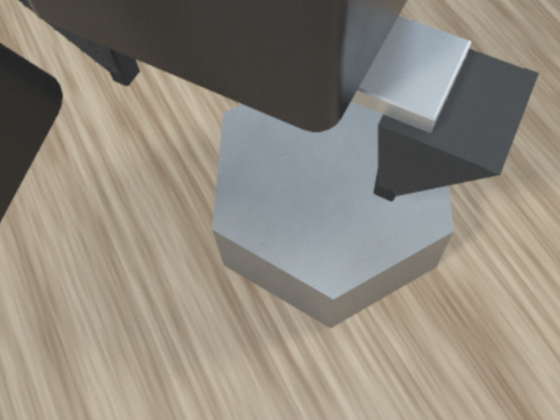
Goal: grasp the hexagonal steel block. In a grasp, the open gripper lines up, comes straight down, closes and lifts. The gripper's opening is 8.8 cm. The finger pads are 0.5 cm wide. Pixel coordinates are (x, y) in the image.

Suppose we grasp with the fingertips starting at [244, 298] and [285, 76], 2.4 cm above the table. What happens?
It slips out of the fingers as they lift.
